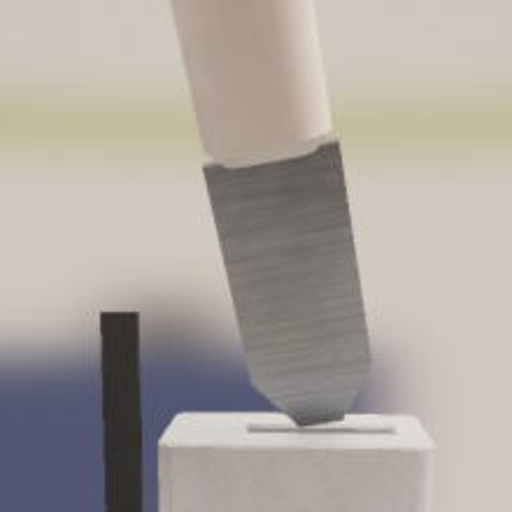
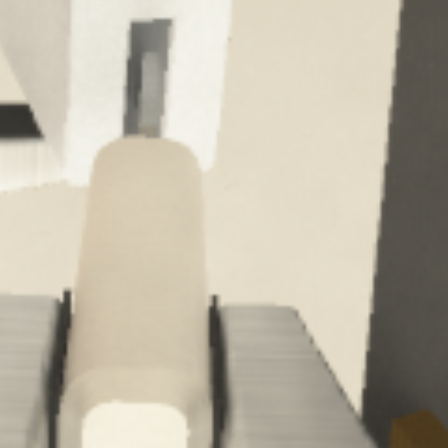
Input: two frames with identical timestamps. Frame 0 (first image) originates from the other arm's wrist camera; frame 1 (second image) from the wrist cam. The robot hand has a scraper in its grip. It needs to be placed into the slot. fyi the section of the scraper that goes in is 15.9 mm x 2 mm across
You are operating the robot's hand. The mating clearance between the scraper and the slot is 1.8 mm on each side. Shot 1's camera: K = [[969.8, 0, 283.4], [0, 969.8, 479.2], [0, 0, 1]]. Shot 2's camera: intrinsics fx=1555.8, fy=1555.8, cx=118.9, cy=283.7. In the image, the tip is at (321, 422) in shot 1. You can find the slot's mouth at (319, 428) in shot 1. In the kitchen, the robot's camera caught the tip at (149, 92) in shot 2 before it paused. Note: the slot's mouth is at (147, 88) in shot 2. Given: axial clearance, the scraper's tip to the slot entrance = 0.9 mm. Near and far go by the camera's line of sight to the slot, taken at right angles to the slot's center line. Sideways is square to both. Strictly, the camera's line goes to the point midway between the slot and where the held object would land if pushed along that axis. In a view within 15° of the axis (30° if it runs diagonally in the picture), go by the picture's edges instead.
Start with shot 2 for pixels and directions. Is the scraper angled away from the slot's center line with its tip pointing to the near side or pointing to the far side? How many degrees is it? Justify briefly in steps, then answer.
Tip at (149, 92)
50 mm back along its center line: (143, 243)
If it were straight, that would be at (289, 316)
The difference has a component of 116.8 px to the near side
At about 7.19 px/mm, that's 116.8 / 7.19 = 16.2 mm
Its rear end leans asin(16.2 / 50) = 19° that way, so its tip points to the far side
Final answer: 19° to the far side
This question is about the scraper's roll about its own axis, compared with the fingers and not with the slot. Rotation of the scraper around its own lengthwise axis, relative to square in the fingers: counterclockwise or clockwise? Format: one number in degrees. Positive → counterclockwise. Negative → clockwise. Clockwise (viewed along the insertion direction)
0
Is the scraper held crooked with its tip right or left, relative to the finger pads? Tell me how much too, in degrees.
0°
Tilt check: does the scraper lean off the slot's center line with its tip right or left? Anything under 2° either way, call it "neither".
Right
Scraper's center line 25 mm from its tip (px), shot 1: (287, 245)
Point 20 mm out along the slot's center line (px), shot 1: (322, 277)
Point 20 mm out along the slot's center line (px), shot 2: (195, 166)
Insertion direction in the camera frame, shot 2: [-0.28, -0.57, 0.77]
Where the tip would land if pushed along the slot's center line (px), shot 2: (147, 89)
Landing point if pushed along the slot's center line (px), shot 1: (320, 428)
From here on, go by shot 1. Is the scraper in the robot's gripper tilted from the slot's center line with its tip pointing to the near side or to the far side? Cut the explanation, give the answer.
Far side
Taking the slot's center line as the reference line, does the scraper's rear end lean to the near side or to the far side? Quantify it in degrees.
19° to the near side
